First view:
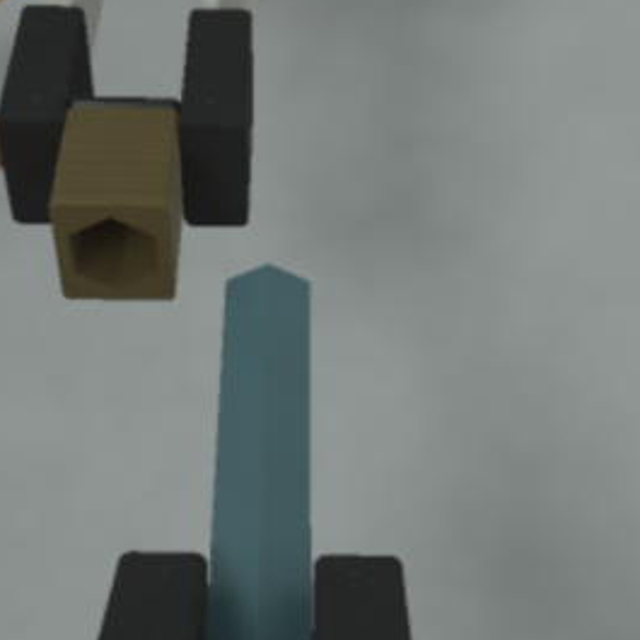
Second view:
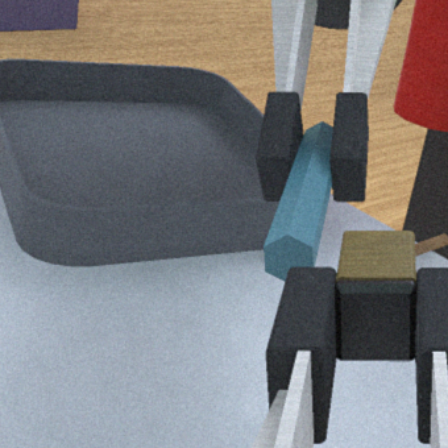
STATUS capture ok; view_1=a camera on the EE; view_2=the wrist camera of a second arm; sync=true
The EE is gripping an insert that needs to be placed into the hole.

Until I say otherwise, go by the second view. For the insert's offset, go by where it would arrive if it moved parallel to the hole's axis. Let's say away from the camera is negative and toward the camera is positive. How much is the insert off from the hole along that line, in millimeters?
-6 mm
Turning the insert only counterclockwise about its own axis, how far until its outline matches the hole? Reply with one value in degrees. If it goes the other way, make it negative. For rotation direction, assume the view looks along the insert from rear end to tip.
0
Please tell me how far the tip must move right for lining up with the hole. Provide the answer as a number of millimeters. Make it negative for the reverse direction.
22
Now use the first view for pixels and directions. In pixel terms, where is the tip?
[268, 298]
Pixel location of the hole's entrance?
[114, 254]
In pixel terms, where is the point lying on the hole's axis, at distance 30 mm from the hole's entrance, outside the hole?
[93, 407]
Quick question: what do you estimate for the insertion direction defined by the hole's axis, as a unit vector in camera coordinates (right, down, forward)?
[-0.01, -0.74, 0.67]
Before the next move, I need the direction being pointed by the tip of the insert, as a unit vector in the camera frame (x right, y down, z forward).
[-0.01, -0.74, 0.67]
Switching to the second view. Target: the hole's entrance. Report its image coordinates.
[378, 266]
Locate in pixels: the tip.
[288, 259]
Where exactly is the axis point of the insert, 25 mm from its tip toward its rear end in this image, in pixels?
[300, 218]
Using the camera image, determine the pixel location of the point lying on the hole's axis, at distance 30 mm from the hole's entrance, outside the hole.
[381, 214]
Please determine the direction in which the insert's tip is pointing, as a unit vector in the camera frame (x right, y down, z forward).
[0.01, 0.36, -0.93]
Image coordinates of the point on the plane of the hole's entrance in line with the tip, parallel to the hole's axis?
[285, 272]
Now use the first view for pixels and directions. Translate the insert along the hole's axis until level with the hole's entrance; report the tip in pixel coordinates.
[269, 266]
